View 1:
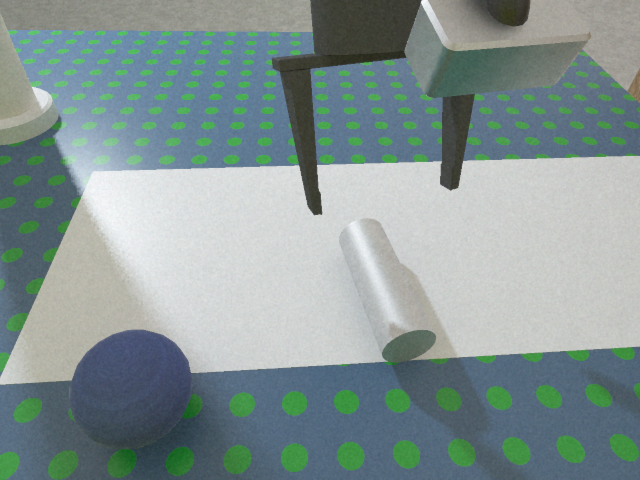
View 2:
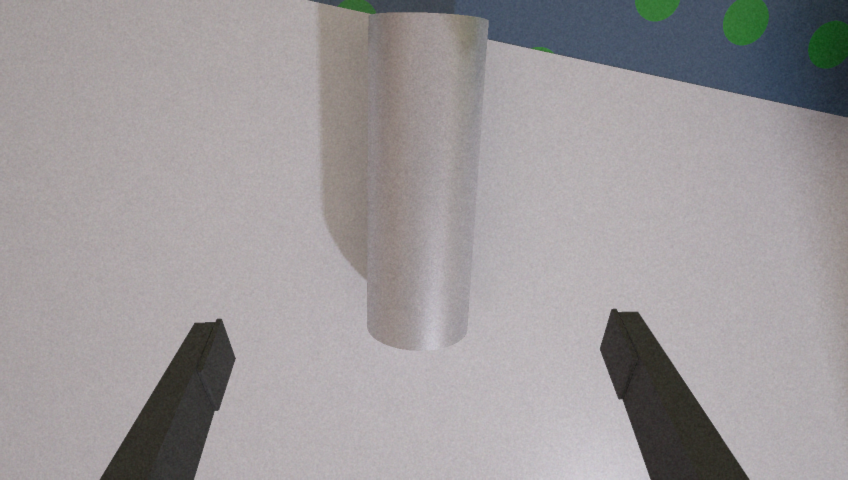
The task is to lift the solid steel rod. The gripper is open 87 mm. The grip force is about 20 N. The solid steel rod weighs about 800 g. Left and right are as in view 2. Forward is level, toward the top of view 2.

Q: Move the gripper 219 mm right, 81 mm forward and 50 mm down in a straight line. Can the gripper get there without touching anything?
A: No
